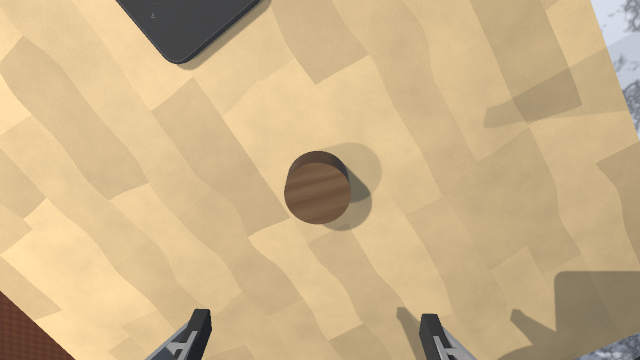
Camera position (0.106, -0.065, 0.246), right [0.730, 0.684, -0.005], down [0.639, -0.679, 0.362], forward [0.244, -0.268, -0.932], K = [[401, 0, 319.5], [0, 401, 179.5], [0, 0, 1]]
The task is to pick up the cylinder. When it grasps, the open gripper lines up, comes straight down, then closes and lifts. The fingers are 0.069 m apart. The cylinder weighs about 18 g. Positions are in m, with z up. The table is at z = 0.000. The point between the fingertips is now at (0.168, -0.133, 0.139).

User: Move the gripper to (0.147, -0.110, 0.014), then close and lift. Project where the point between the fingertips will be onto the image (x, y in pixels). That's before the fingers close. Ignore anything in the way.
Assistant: (320, 134)

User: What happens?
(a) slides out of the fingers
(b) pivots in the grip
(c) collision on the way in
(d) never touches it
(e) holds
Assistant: d

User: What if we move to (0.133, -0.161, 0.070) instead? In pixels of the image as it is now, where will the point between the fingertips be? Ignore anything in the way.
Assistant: (226, 218)

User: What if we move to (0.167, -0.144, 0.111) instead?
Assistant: (298, 288)

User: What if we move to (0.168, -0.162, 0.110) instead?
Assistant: (269, 313)

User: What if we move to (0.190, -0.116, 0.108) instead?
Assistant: (387, 274)
